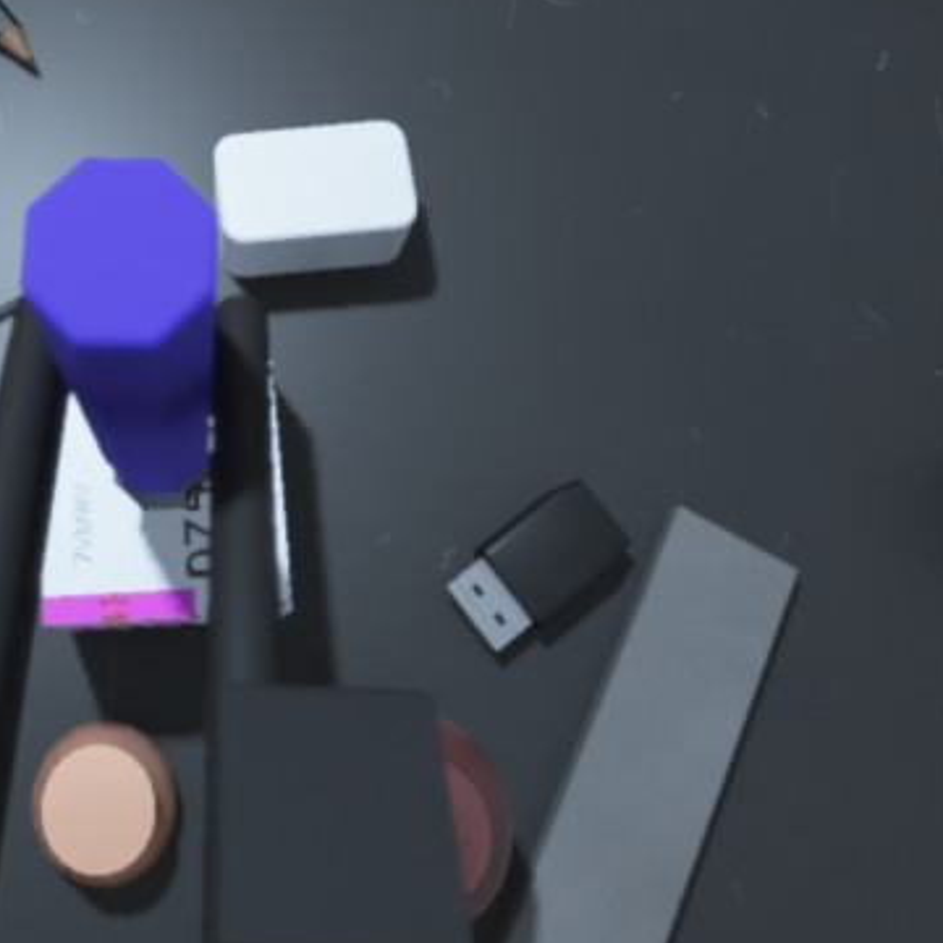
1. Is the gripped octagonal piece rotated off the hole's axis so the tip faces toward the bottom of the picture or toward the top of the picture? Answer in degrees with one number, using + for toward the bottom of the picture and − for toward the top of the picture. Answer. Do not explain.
0
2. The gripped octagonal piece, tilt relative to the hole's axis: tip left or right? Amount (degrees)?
left, 1 degree
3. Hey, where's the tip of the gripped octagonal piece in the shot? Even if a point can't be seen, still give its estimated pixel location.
(156, 439)
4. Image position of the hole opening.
(161, 458)
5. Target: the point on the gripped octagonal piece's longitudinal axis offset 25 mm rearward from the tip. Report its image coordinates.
(151, 411)
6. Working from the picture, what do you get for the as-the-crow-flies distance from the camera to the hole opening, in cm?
22.8 cm
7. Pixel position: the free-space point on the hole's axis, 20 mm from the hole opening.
(156, 440)
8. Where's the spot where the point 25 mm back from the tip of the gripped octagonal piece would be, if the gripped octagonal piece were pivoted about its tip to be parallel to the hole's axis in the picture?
(149, 411)
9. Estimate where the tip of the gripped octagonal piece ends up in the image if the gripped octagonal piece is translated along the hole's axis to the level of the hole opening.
(161, 458)
